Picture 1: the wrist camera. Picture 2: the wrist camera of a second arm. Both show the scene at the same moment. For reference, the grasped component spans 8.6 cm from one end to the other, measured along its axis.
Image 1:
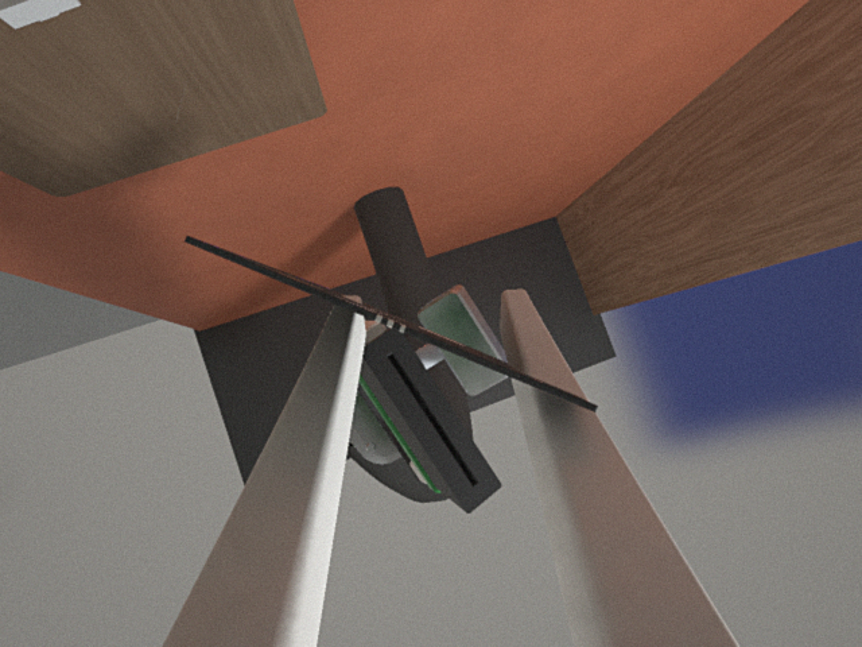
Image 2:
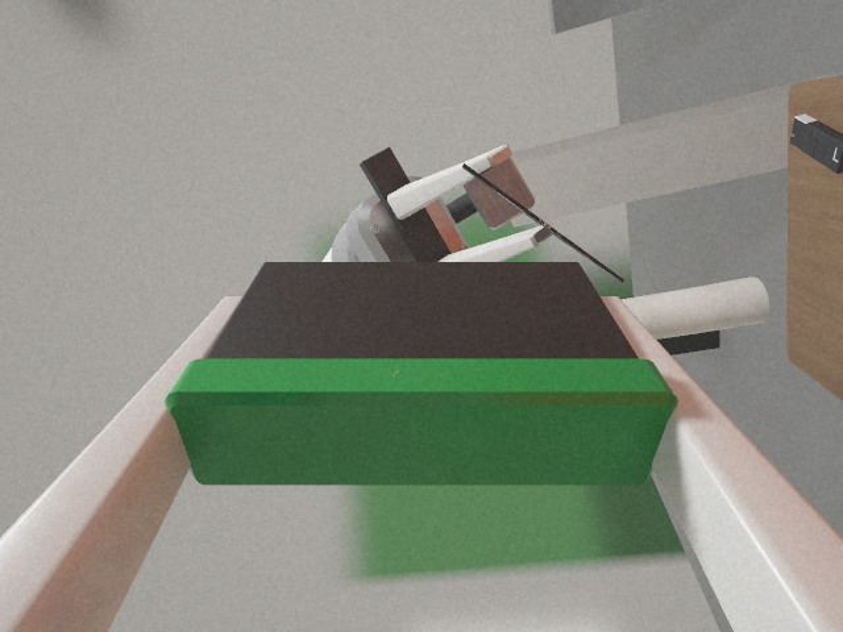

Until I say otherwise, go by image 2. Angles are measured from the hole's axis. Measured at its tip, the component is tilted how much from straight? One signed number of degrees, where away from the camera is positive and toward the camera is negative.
-16.5°
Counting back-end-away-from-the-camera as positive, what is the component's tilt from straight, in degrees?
16.5 degrees
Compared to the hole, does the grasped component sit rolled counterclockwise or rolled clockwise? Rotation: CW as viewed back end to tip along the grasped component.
Counterclockwise
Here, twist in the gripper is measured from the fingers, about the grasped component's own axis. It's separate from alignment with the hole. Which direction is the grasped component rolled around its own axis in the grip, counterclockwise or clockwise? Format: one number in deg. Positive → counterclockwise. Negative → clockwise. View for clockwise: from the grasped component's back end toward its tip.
-24.7
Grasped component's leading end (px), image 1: (414, 325)
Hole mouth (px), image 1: (432, 420)
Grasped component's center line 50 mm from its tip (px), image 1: (405, 324)
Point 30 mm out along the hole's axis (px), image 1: (461, 430)
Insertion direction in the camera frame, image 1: [-0.27, 0.09, 0.96]
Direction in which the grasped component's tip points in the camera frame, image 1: [0.00, 0.01, 1.00]
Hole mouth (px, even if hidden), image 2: (421, 294)
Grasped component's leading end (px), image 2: (545, 224)
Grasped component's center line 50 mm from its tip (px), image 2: (523, 210)
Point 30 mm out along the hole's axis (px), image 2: (421, 241)
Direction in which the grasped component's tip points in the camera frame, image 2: [-0.08, 0.28, -0.96]
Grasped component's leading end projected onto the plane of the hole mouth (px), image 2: (572, 270)
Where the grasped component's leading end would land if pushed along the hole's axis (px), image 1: (394, 331)
